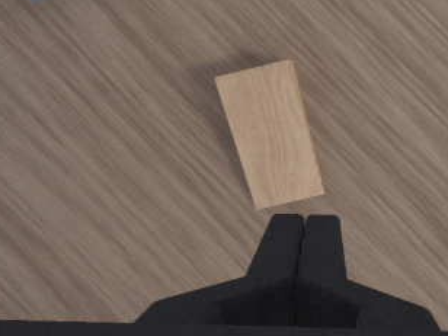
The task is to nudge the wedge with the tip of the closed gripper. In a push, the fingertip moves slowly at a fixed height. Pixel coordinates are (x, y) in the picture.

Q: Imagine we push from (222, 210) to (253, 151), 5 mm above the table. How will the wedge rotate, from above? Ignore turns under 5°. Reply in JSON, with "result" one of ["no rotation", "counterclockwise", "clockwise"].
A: {"result": "counterclockwise"}
